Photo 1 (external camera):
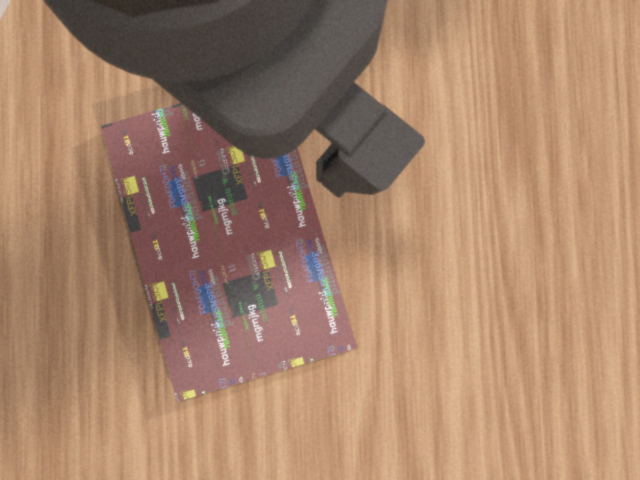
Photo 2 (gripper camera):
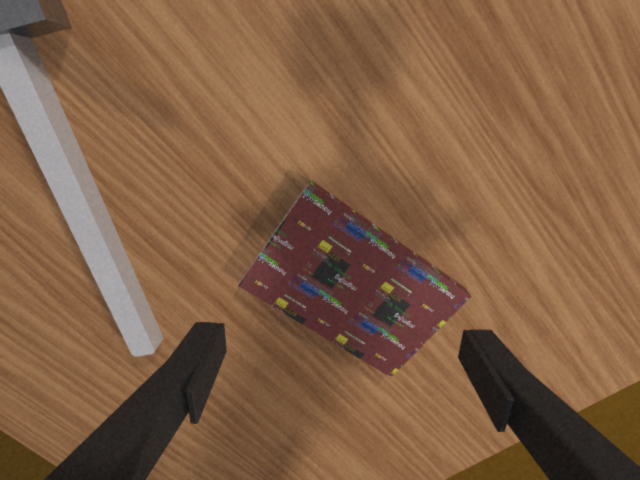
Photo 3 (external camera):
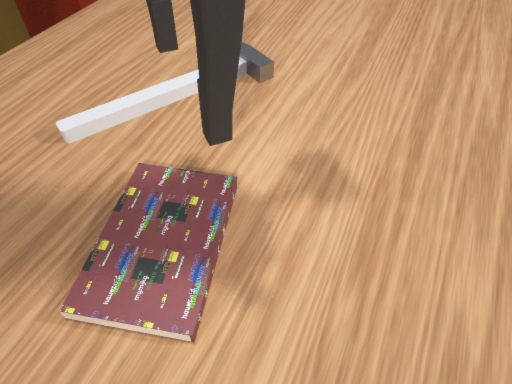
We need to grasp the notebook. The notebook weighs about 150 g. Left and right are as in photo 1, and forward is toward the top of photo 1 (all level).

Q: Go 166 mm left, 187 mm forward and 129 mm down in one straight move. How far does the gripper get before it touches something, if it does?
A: About 253 mm
